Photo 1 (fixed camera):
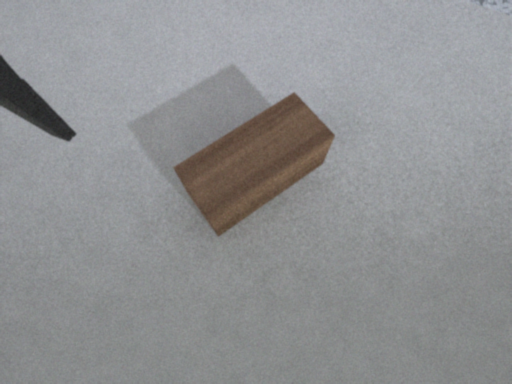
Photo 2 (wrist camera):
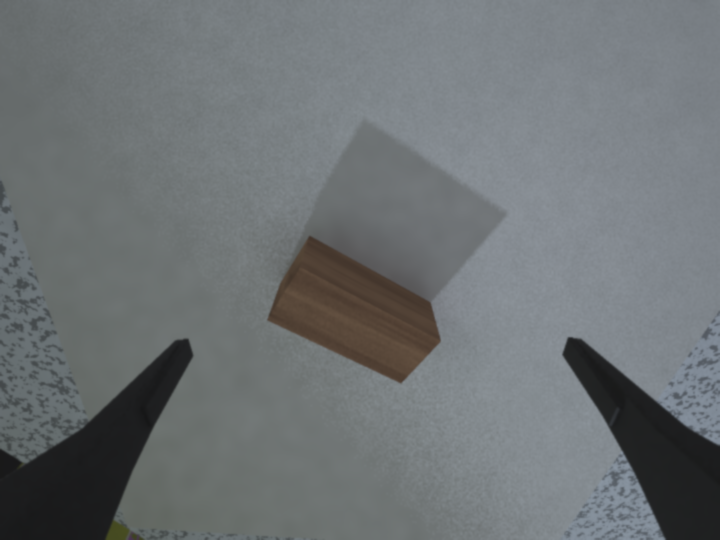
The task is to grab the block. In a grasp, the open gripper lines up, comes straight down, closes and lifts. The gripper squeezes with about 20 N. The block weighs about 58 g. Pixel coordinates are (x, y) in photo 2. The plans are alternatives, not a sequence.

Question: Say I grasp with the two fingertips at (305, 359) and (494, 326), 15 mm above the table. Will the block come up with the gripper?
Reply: No.

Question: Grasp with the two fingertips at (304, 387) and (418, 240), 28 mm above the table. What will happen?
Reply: It's held firmly, and lifts cleanly.

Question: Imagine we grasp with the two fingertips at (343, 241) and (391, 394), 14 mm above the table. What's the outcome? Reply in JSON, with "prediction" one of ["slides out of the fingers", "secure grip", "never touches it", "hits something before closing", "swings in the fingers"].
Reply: {"prediction": "secure grip"}

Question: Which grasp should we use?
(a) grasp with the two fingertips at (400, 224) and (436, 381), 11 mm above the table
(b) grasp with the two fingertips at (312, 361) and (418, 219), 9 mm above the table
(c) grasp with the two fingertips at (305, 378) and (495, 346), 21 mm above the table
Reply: (b)

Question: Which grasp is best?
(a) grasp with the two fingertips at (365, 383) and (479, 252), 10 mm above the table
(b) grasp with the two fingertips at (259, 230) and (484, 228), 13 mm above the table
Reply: (a)

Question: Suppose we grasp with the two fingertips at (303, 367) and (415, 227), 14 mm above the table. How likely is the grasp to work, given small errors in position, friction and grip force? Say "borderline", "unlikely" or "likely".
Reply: likely

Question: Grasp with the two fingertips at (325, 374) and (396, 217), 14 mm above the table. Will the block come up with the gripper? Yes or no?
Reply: Yes
